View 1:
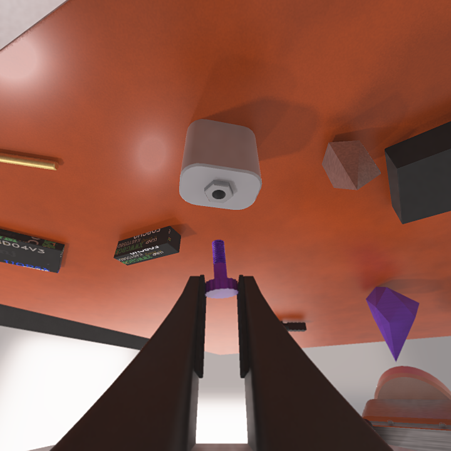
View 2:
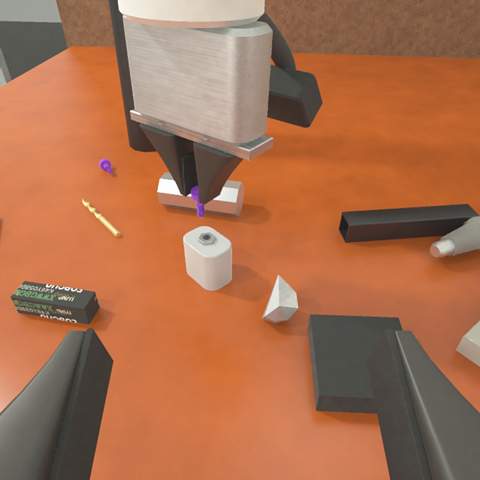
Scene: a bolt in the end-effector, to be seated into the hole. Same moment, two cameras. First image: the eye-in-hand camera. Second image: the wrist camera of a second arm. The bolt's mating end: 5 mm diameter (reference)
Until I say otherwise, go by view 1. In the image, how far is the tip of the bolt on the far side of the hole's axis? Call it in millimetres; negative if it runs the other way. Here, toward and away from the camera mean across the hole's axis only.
4
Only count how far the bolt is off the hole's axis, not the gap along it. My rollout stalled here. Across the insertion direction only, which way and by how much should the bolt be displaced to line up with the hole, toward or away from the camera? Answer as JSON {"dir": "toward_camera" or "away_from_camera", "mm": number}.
{"dir": "toward_camera", "mm": 4}
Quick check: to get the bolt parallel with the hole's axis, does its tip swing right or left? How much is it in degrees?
right, 4°
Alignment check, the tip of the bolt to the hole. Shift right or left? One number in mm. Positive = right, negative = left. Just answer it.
0
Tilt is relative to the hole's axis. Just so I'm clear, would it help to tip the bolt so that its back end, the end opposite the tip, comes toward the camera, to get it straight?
Yes
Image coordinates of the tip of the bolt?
[218, 242]
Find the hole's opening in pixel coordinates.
[218, 194]
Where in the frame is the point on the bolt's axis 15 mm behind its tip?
[220, 278]
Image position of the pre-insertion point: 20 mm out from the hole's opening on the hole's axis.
[218, 232]
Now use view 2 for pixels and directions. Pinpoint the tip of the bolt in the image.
[201, 214]
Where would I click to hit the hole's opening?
[206, 237]
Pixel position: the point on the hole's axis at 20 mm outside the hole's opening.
[205, 214]
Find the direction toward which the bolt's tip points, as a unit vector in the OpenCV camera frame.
[-0.02, 0.72, 0.70]
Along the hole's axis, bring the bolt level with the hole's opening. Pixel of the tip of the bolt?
[202, 239]
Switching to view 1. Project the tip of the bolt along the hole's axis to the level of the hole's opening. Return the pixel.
[218, 200]
